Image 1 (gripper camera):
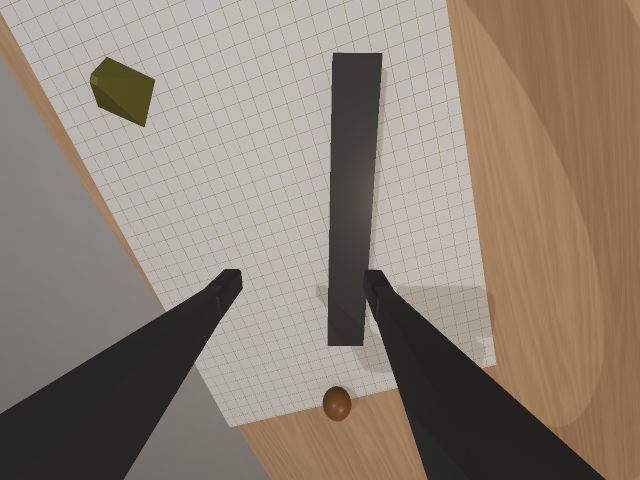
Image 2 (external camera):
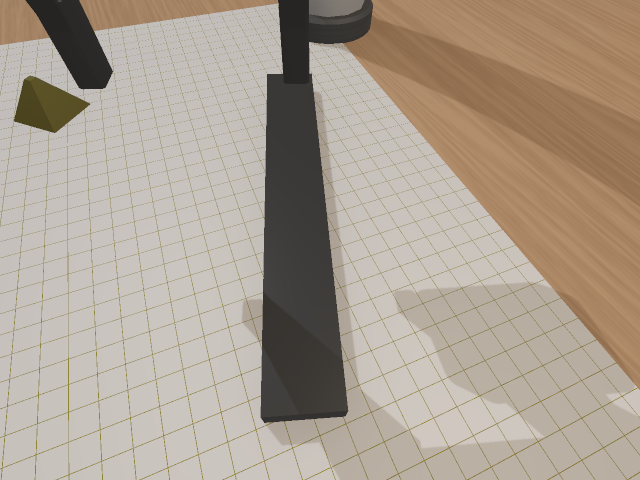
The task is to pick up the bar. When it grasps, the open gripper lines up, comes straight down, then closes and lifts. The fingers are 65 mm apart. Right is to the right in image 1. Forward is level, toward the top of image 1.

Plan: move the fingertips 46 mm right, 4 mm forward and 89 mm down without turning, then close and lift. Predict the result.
It's held firmly, and lifts cleanly.

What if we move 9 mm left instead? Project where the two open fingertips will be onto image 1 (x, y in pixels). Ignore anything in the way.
[224, 279] and [345, 279]

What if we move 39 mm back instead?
[248, 341] and [360, 342]
